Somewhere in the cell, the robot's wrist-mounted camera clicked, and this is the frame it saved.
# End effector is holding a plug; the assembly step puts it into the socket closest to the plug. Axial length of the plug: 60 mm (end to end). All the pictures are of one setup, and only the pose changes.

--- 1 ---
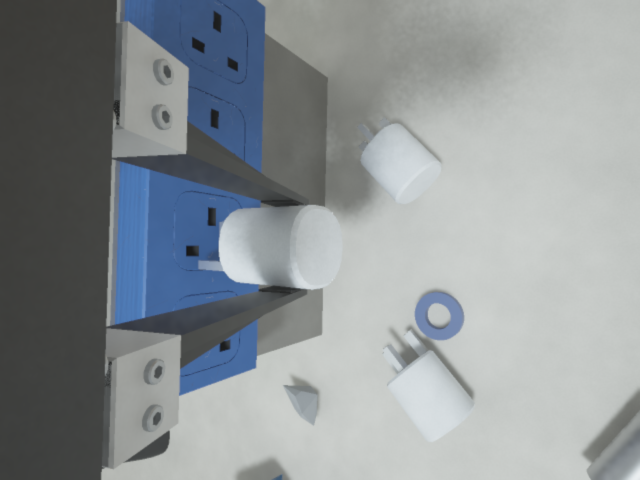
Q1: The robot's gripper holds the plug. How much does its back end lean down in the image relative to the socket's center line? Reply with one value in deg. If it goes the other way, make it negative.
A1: 0
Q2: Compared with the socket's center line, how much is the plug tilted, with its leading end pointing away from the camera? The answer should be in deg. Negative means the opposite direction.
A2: 0
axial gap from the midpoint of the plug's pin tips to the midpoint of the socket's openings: 3.1 mm

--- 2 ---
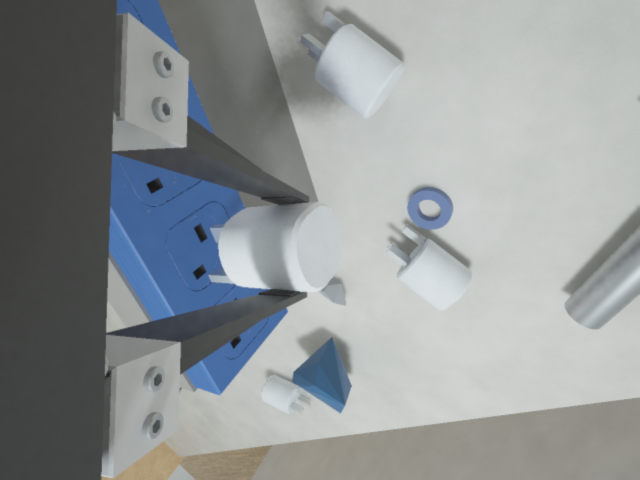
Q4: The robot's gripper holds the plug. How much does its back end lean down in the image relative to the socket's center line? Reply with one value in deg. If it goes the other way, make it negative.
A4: -1
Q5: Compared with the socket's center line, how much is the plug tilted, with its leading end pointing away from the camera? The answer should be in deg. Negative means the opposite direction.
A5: -1
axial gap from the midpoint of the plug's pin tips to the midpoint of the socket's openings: 14.8 mm

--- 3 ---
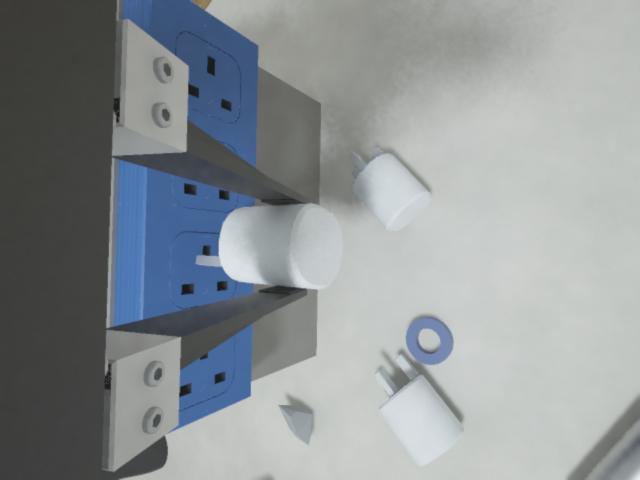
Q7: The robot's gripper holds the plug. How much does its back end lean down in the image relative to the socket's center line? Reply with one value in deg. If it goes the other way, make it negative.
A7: 0
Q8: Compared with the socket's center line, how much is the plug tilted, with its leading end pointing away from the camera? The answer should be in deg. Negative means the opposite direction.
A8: 0
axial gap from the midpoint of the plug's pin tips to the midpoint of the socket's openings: 10.6 mm

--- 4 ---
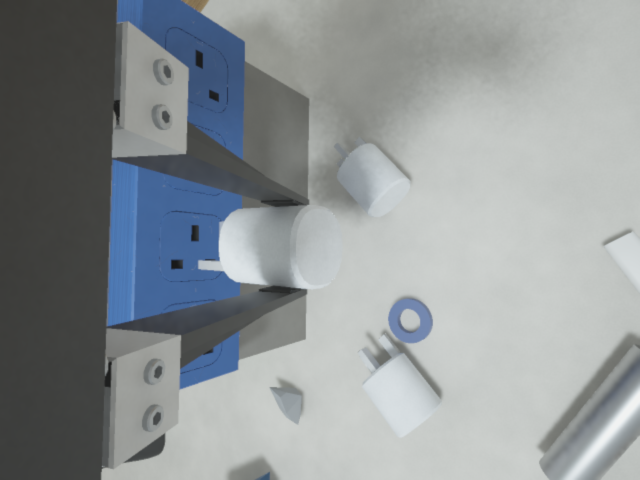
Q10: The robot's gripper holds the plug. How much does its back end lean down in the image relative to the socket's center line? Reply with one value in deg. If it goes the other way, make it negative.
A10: 1
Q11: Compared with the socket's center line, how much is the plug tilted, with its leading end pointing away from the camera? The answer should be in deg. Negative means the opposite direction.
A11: 0
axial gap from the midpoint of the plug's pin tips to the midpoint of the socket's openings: 28.0 mm
